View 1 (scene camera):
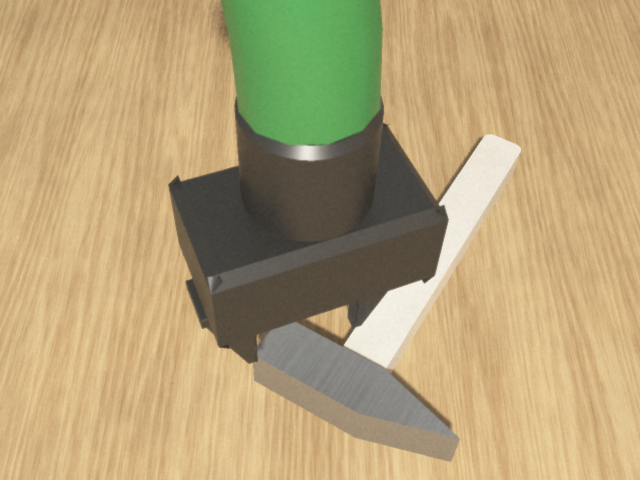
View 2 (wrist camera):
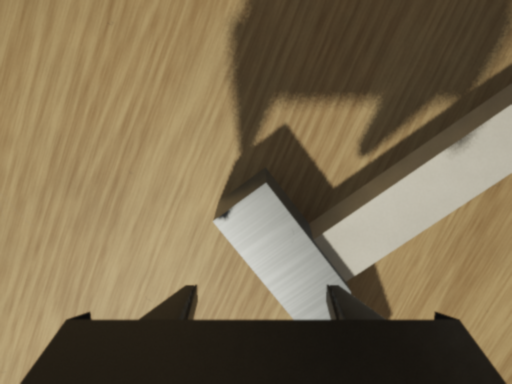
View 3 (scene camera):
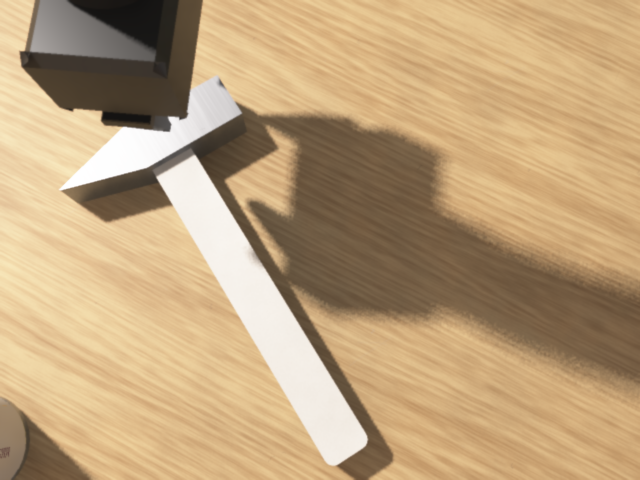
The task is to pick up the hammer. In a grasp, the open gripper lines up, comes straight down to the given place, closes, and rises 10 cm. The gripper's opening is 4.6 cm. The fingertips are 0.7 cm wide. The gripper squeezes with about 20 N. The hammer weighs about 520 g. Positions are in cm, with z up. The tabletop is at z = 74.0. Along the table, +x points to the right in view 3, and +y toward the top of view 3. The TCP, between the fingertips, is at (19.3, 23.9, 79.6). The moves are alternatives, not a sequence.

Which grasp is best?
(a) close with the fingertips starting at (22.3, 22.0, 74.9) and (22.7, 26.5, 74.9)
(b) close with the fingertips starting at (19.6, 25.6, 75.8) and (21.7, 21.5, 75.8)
(b)
